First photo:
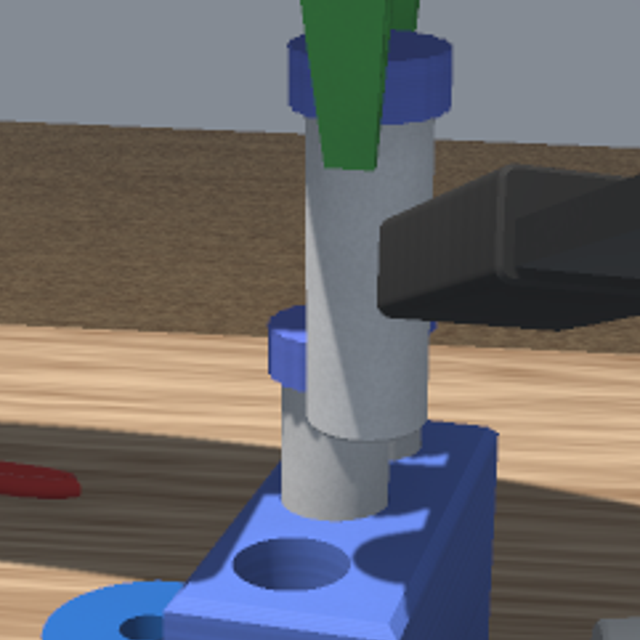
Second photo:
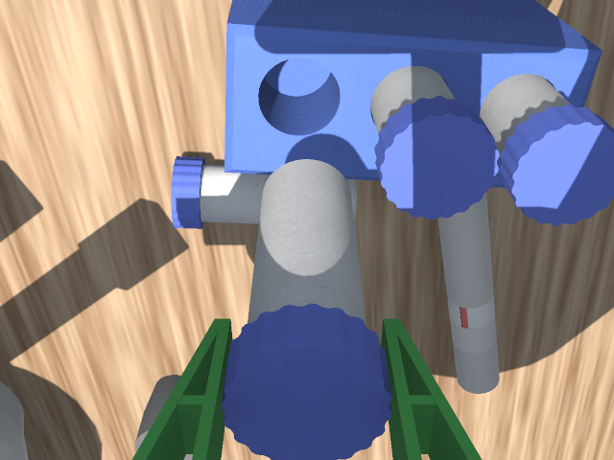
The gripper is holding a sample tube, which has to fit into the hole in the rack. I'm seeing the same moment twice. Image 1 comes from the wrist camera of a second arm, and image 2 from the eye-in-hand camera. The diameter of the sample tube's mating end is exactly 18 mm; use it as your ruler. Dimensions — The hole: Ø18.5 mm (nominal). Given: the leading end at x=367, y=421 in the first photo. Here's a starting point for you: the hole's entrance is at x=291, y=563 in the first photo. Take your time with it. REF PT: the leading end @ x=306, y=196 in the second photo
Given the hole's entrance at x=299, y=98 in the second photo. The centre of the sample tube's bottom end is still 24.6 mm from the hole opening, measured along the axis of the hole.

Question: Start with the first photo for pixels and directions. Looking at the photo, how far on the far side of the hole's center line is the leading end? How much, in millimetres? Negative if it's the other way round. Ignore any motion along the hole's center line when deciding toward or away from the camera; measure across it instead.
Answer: -1.4

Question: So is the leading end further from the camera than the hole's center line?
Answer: No

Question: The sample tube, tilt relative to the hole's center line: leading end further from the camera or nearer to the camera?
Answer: Further

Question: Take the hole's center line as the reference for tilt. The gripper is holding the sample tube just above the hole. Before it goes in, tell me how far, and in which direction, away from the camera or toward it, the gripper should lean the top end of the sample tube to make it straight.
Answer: 2.2 degrees, away from the camera
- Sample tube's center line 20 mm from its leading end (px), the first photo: x=368, y=295
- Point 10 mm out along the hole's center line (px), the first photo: x=291, y=505
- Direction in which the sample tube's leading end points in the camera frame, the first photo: [-0.02, 0.91, 0.42]
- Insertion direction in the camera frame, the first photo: [-0.03, 0.92, 0.38]
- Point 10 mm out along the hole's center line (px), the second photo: x=300, y=115
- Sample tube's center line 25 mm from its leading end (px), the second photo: x=306, y=269
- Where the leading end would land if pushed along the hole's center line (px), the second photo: x=302, y=144
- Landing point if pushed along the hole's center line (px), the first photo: x=364, y=567
